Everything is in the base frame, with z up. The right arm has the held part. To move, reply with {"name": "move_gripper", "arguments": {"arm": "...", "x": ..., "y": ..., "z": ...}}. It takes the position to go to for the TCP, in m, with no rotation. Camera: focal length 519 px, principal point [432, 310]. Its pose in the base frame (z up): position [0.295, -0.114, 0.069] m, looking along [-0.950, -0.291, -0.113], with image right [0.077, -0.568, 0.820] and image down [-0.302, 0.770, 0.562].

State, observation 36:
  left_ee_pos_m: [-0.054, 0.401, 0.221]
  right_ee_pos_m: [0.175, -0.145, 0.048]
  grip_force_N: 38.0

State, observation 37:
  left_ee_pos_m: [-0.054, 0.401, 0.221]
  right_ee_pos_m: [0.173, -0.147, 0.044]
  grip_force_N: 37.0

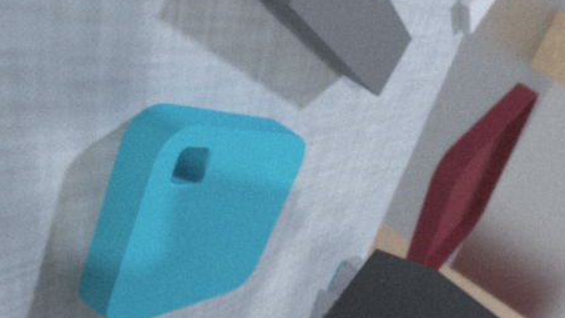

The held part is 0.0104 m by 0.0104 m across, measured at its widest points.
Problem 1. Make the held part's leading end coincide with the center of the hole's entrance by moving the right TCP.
{"name": "move_gripper", "arguments": {"arm": "right", "x": 0.168, "y": -0.149, "z": -0.008}}

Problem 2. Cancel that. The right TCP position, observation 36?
[0.175, -0.145, 0.048]
